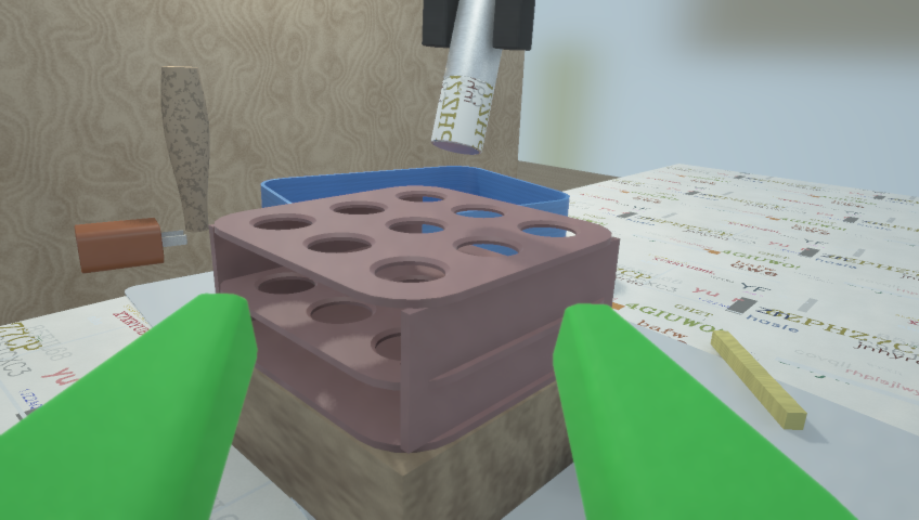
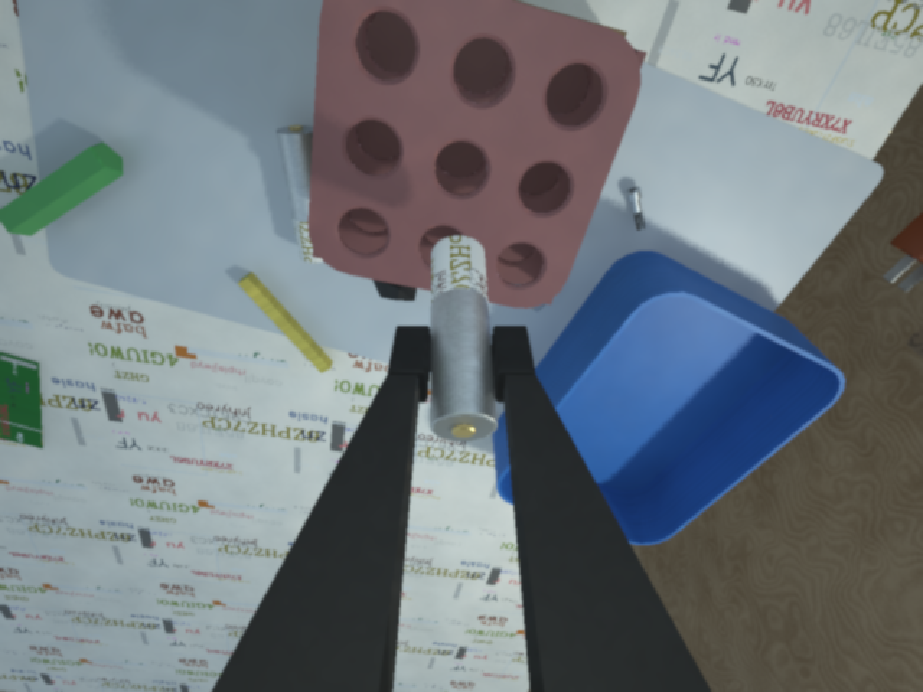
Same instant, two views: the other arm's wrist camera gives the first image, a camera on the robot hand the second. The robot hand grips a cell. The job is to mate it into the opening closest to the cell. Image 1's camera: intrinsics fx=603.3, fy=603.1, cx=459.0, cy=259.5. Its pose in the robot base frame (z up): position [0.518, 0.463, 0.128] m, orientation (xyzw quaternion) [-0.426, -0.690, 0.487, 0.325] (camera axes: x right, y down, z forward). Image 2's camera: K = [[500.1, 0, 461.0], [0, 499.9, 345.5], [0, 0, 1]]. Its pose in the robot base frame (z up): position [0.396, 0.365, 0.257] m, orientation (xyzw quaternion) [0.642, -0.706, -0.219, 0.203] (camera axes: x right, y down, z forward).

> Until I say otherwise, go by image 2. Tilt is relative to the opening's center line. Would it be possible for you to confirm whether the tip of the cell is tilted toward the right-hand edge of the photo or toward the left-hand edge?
It is tilted toward the left-hand edge.

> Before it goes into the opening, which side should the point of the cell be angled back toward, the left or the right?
It should be angled back toward the right.

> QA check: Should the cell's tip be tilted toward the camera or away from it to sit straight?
The tip should be tilted 21.2° away from the camera.

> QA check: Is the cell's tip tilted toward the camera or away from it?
The tip is tilted 21.2° toward the camera.

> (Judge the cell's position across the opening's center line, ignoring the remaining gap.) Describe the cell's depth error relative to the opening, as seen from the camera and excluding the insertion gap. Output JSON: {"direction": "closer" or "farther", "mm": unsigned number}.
{"direction": "closer", "mm": 8.8}
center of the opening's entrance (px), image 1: (479, 210)
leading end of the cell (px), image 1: (456, 148)
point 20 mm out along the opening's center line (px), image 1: (481, 156)
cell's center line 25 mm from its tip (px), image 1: (469, 79)
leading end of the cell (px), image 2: (457, 254)
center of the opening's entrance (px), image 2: (442, 249)
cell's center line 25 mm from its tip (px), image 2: (459, 312)
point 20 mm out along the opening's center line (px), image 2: (441, 272)
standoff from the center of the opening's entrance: 23.3 mm
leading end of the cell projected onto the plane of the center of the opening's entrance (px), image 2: (457, 228)
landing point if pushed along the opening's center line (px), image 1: (453, 212)

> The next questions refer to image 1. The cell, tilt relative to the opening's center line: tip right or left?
left

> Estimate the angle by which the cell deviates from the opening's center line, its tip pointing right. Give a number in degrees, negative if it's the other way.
-9.1
